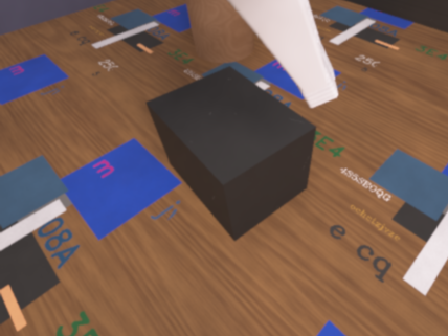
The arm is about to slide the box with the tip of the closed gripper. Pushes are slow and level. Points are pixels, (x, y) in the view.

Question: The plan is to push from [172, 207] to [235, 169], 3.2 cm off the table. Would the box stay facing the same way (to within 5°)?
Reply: No
